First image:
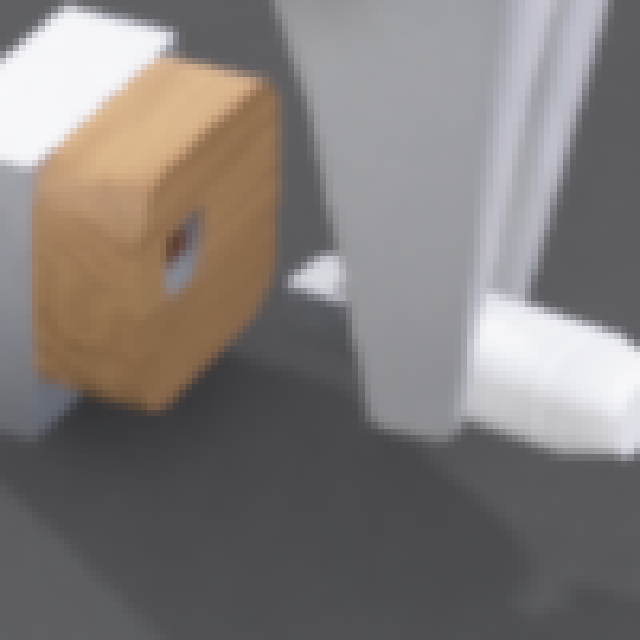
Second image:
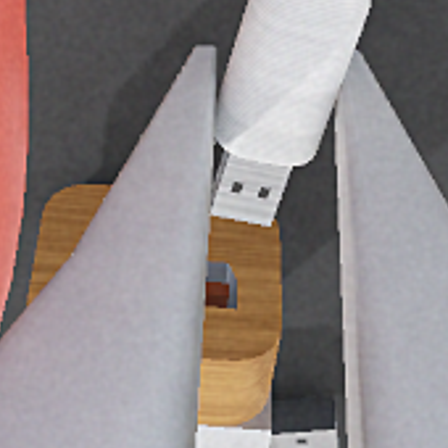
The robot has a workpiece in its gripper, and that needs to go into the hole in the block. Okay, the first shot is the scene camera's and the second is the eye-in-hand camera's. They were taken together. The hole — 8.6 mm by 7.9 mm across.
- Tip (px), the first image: (303, 298)
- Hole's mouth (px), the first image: (182, 254)
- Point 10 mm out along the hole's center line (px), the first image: (265, 275)
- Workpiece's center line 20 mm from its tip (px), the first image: (461, 351)
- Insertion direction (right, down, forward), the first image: [-0.89, -0.30, 0.35]
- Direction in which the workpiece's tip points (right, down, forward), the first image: [-0.82, -0.37, 0.43]
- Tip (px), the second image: (240, 201)
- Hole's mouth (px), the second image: (206, 283)
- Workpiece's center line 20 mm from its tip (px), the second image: (279, 86)
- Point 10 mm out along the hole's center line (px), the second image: (214, 231)
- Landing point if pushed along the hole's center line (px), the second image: (226, 286)
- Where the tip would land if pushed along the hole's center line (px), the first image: (171, 264)
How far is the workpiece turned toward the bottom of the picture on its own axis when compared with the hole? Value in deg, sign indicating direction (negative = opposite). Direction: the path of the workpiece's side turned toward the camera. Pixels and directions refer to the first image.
-1
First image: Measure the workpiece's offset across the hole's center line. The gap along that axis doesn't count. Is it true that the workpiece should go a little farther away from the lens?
Yes
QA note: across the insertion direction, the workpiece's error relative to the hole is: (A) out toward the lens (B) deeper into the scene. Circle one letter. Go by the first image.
A
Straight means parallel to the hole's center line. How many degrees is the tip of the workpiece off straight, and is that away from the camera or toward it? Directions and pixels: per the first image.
6°, away from the camera
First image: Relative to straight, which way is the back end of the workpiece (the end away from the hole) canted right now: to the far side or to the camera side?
Camera side
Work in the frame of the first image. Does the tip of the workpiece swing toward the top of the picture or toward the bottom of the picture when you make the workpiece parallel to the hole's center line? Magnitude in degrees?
Down, 4°
